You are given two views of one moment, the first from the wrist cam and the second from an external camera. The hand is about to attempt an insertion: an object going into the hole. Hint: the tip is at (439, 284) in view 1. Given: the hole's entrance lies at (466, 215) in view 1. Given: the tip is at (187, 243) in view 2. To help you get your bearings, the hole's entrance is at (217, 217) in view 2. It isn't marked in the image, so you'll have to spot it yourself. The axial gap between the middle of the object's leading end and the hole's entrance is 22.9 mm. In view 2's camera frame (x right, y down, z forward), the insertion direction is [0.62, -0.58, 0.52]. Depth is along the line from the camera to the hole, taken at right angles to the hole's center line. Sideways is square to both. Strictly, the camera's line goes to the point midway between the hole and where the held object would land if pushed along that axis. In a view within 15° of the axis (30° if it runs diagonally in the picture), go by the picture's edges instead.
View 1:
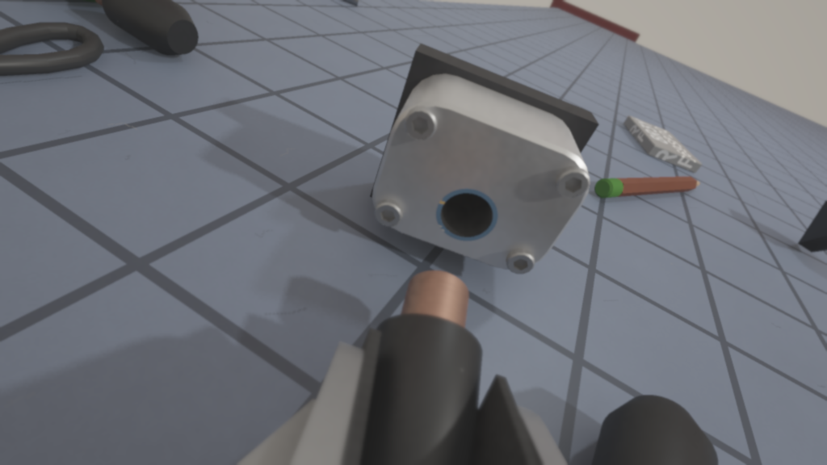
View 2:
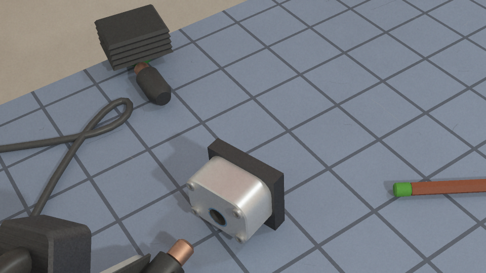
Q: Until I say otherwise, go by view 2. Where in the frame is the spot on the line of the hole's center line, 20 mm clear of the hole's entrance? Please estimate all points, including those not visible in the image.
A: (194, 239)
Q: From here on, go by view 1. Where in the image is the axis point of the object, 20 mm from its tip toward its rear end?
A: (421, 379)
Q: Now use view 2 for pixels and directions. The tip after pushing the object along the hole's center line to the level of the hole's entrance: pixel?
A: (213, 217)
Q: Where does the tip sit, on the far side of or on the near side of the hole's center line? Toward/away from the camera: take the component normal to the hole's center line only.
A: Far side
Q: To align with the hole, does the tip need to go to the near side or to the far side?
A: Near side
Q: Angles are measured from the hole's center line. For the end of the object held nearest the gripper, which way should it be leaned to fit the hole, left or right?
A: left
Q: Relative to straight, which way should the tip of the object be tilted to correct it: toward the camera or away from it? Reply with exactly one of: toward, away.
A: away
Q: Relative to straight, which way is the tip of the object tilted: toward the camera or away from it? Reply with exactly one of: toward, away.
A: toward
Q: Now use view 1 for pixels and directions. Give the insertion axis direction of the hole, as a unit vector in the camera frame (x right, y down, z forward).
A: [0.14, -0.57, 0.81]
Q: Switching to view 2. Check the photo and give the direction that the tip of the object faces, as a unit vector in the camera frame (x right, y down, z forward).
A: [0.61, -0.68, 0.41]
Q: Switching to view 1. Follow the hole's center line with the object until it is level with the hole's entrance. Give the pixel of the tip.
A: (448, 221)
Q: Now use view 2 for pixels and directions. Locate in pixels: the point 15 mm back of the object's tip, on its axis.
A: (170, 263)
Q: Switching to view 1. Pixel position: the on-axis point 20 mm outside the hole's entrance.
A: (462, 269)
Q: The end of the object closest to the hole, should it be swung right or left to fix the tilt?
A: It should be swung left.
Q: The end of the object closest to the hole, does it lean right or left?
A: It leans right.
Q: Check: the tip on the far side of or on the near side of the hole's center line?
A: Far side
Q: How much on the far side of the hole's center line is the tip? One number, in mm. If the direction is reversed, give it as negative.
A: 2.1
